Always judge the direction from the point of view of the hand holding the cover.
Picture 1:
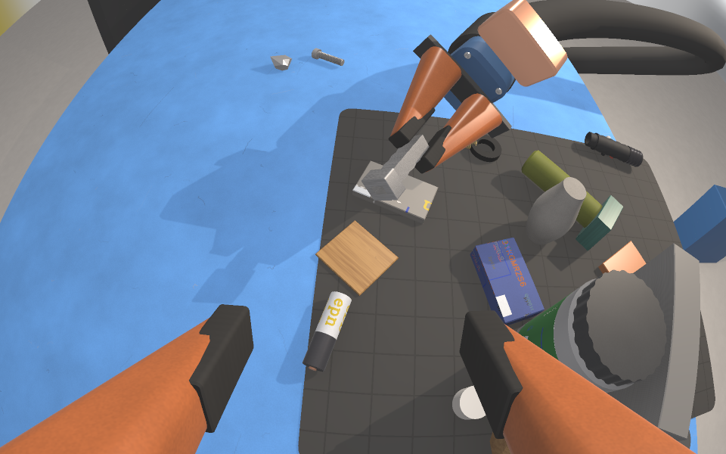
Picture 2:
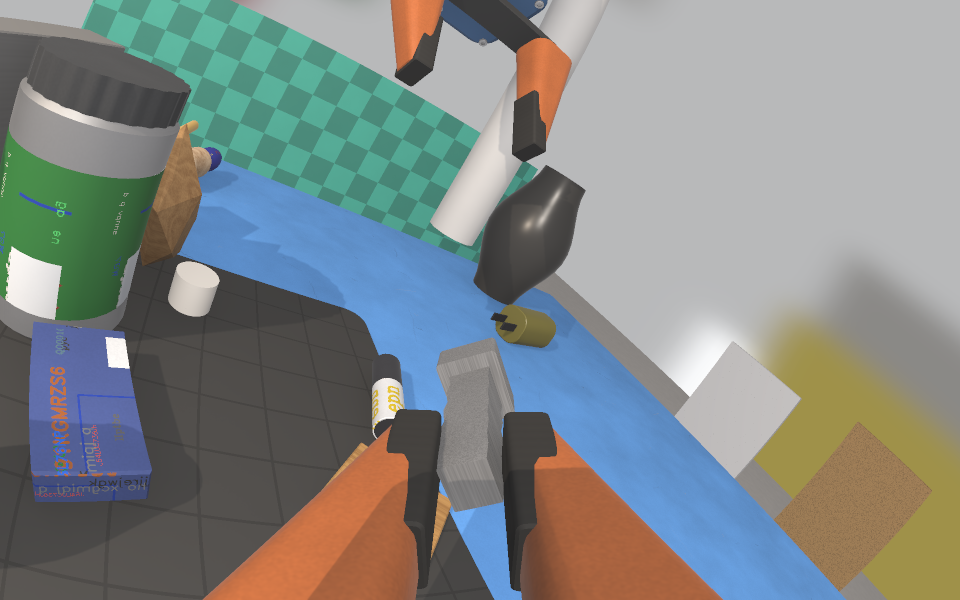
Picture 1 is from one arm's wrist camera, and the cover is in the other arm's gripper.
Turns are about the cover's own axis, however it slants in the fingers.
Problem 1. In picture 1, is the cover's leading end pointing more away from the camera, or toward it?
toward
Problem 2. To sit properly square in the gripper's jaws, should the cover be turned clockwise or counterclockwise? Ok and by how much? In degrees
19 degrees clockwise
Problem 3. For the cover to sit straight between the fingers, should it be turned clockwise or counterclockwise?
clockwise
